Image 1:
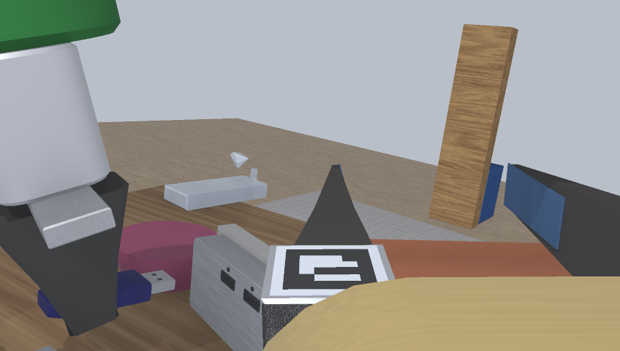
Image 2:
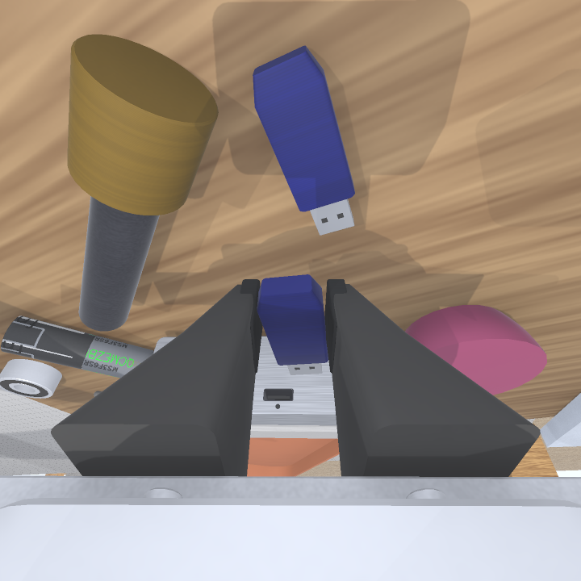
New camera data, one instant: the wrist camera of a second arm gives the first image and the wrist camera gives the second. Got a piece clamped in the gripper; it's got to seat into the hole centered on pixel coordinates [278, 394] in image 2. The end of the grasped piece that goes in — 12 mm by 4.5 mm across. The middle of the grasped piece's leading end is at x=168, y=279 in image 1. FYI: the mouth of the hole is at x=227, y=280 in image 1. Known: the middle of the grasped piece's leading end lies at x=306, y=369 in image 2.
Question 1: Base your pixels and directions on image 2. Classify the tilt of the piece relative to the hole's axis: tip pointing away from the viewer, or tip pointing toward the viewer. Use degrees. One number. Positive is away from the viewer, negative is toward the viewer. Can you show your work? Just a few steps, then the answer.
If it were straight, the piece would be seen about 27° from end-on
It's seen about 25° from end-on
Its back end leans 27 - 25 = 2° toward the viewer, so its tip points away from the viewer
Answer: 2
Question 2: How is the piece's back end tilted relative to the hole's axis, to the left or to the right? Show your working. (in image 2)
Tip at x=306, y=369
50 mm back along its center line: x=286, y=286
If it were straight, that would be at x=302, y=279
The difference has a component of 16.8 px to the left
At about 3.87 px/mm, that's 16.8 / 3.87 = 4.3 mm
Its back end leans asin(4.3 / 50) = 5° that way, so its tip points to the right
Answer: Left
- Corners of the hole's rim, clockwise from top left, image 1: x=221, y=269, x=235, y=281, x=234, y=290, x=220, y=279
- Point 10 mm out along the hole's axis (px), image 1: x=207, y=284
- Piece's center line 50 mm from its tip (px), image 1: x=44, y=303
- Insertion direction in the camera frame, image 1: [0.78, -0.05, 0.62]
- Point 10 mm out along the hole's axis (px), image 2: x=276, y=384
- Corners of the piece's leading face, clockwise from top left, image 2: x=290, y=364, x=321, y=362, x=322, y=373, x=290, y=375
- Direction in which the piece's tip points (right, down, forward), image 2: [0.14, 0.62, 0.77]
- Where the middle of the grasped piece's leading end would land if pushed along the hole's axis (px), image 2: x=307, y=393
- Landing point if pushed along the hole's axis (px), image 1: x=214, y=270
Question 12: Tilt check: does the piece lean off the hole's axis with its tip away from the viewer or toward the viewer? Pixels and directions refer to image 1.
Away
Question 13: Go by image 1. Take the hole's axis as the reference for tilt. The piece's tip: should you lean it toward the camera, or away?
toward
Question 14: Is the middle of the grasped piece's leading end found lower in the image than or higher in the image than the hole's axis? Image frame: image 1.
Higher
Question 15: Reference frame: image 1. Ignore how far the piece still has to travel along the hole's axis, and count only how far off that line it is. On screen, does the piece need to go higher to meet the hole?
No
